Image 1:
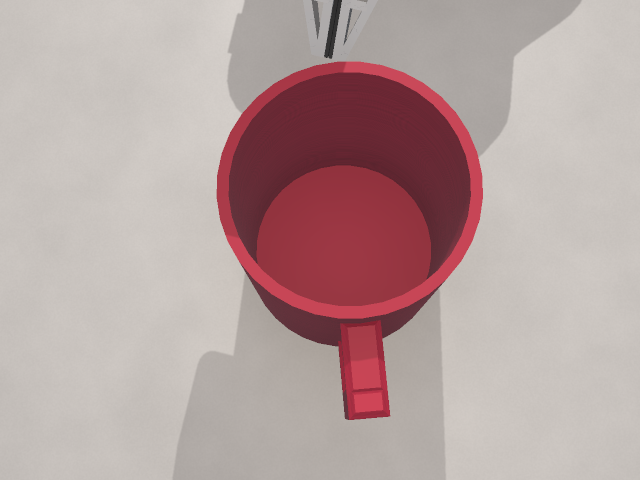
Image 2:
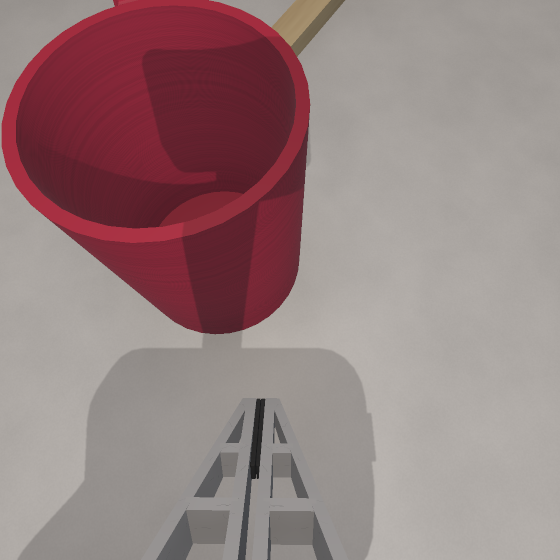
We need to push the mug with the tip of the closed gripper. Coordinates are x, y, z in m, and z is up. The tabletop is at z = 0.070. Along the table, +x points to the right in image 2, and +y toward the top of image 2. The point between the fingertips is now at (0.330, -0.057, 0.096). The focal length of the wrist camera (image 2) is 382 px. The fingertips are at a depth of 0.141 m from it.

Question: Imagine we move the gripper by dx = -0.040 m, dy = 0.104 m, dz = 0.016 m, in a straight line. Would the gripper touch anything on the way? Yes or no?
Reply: Yes
